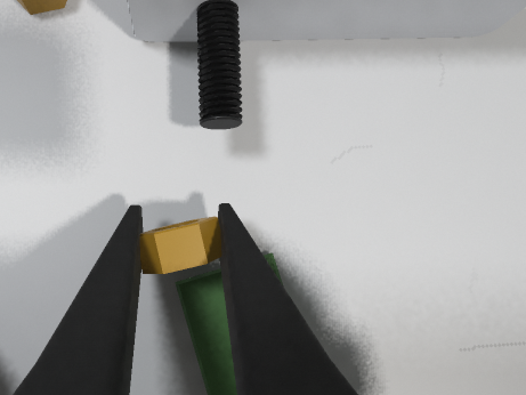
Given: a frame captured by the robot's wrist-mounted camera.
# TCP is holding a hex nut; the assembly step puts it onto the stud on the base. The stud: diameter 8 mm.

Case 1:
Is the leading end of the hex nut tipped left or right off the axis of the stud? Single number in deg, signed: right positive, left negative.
-12
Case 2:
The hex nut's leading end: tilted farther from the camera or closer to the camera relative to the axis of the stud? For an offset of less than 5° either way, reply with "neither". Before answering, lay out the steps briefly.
If it were straight, the hex nut would be seen about 85° from end-on
It's seen about 93° from end-on
Its back end leans 93 - 85 = 8° farther from the camera, so its leading end points closer to the camera
Answer: Closer
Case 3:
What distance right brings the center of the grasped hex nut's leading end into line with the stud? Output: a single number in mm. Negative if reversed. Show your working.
Leading end at (175, 225), stud at (221, 124)
Gap along the axis ≈ 18.0 mm
Pushed straight on, it lands at (174, 124)
Its miss has a component of 46.8 px left
Scale that way ≈ 5.59 px/mm
Offset = 46.8 / 5.59 = 8.4 mm
Answer: +8.4
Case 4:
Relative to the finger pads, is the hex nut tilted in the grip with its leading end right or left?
Left
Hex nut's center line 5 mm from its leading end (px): (182, 253)
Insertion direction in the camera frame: [-0.02, -0.99, 0.16]
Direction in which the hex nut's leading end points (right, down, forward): [-0.23, -0.97, 0.02]
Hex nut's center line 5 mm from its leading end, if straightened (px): (176, 254)
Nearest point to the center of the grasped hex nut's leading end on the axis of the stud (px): (224, 224)
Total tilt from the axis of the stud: 14°
